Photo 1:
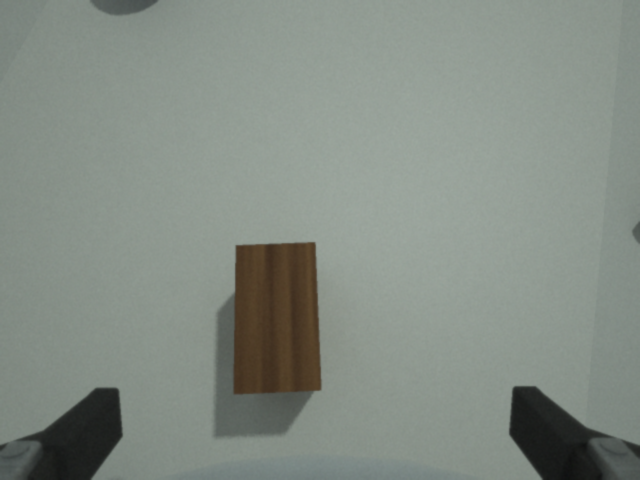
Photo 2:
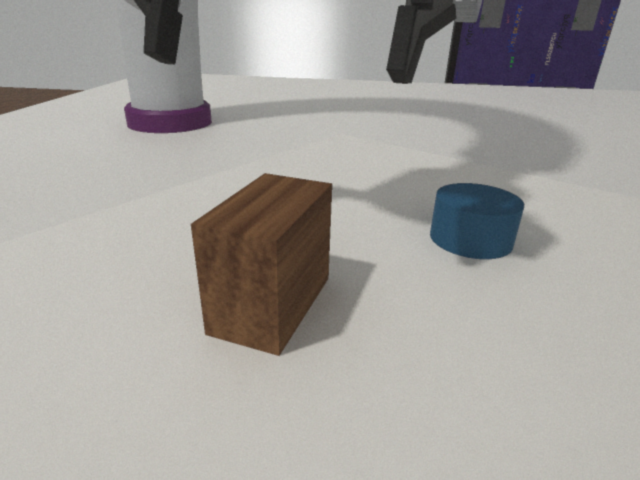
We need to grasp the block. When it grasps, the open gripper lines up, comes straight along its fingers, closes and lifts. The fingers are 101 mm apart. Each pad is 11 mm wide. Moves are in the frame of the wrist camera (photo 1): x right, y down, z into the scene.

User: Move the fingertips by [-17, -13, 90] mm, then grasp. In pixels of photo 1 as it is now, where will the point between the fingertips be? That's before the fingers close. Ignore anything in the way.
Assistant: [282, 305]

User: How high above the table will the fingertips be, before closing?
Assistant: 10 mm

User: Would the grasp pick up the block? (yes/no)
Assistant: yes

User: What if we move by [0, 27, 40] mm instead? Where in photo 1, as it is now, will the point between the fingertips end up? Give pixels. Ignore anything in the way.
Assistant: [317, 438]

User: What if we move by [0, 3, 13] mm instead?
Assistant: [317, 404]

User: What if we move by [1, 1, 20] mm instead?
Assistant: [320, 389]

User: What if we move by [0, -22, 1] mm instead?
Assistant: [316, 326]
